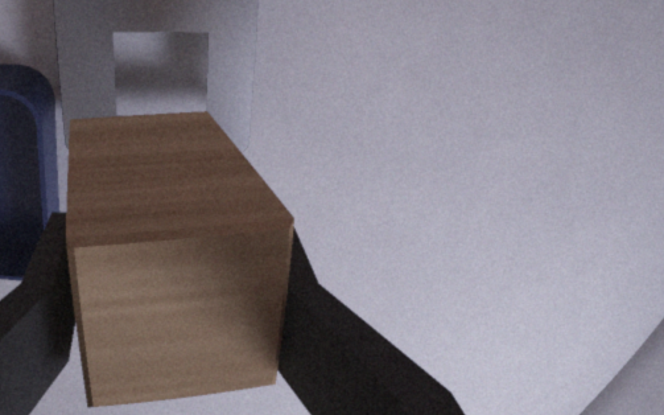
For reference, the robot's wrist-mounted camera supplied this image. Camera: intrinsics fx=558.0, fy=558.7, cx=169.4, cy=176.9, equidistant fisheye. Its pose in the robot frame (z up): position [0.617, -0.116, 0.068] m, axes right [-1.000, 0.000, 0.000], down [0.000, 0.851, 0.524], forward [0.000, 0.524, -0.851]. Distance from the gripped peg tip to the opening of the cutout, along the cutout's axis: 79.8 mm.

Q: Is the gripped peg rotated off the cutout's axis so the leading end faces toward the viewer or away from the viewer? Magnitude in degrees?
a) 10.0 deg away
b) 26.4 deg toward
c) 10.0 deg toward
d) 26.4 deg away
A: a

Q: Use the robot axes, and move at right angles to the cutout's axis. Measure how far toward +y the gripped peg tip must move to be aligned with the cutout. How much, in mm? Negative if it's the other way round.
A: 1.1

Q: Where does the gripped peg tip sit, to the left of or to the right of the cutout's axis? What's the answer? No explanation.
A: Left

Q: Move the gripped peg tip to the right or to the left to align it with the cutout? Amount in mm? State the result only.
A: Right, 4.5 mm

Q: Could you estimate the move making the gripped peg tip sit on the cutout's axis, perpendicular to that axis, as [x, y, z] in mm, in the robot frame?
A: [-4.4, 1.1, 0.0]

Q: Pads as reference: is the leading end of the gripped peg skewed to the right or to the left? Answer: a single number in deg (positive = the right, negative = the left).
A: -9.0

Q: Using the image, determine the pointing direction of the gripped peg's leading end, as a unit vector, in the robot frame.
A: [0.16, 0.16, -0.97]

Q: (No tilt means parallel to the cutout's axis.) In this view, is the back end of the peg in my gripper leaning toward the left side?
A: No

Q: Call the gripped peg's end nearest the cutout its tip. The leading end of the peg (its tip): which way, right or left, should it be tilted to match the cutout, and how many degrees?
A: Right, 8.3°
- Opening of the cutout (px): [160, 76]
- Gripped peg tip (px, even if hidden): [141, 177]
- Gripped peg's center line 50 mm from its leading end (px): [168, 272]
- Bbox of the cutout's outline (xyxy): [112, 32, 208, 118]
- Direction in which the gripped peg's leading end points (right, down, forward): [-0.16, -0.37, 0.91]
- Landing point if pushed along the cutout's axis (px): [150, 73]
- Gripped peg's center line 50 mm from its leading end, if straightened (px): [130, 305]
